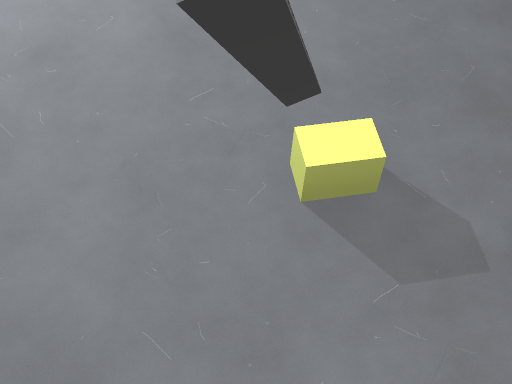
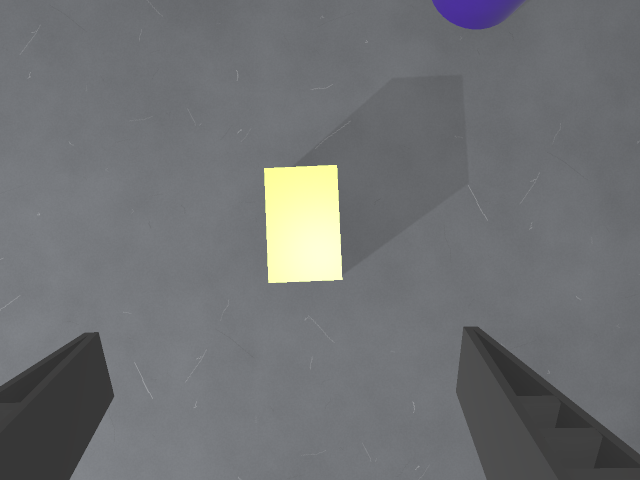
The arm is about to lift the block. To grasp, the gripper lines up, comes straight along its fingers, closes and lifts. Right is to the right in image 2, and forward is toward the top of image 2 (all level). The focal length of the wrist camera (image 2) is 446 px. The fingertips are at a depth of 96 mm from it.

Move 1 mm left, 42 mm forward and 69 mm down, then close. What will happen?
The fingers miss it, and close on air.

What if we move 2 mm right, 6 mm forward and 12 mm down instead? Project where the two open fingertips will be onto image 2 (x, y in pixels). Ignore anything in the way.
(138, 327) and (450, 322)

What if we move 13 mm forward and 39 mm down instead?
(170, 291) and (420, 287)

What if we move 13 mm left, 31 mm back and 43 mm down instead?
(130, 433) and (376, 430)
